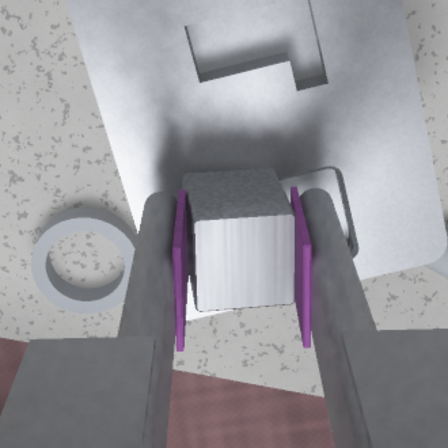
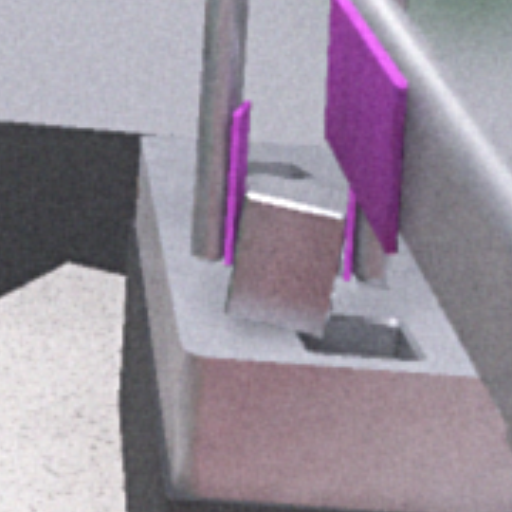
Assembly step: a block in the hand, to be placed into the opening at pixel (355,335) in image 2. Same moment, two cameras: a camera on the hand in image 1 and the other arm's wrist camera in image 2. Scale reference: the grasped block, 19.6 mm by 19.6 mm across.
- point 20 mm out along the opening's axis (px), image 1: (309, 267)
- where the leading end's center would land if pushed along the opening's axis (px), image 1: (229, 210)
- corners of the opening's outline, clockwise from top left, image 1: (240, 191), (336, 168), (355, 254), (262, 276)
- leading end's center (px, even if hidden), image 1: (229, 212)

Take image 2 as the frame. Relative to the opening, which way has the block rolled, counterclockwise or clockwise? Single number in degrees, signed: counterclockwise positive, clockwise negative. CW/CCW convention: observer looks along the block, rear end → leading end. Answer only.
-13

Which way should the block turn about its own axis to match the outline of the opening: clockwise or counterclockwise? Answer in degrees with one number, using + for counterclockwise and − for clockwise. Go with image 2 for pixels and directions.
+13
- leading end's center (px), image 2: (278, 311)
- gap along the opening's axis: 1.2 mm

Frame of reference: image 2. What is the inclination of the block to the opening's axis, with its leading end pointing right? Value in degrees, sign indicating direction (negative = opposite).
-6

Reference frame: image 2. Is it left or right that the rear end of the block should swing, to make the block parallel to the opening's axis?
left
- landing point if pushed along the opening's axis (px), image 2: (278, 318)

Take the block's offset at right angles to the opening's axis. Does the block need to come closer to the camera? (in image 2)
Yes.
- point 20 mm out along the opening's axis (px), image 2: (363, 232)
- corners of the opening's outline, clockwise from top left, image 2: (292, 312), (399, 320), (423, 360), (308, 351)
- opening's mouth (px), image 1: (298, 223)
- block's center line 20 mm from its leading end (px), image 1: (242, 254)
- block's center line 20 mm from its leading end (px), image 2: (296, 212)

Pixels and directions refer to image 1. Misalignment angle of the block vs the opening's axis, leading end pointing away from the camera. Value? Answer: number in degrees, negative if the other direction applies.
0
